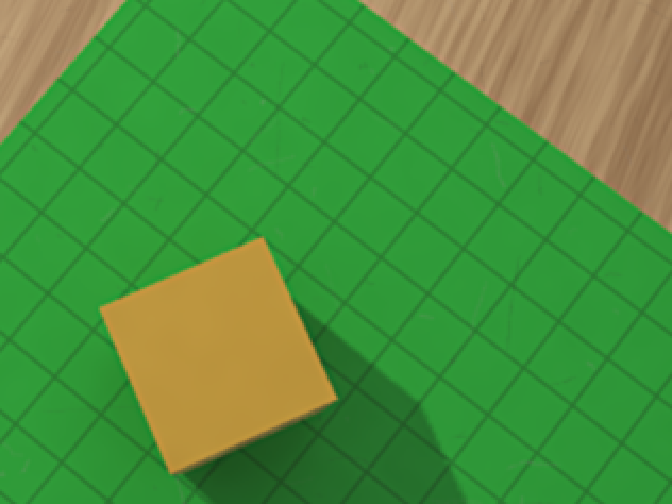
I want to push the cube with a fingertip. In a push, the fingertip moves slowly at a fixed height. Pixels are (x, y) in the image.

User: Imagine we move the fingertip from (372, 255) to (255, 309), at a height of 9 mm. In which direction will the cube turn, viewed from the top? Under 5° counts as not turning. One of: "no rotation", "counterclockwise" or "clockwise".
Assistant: counterclockwise
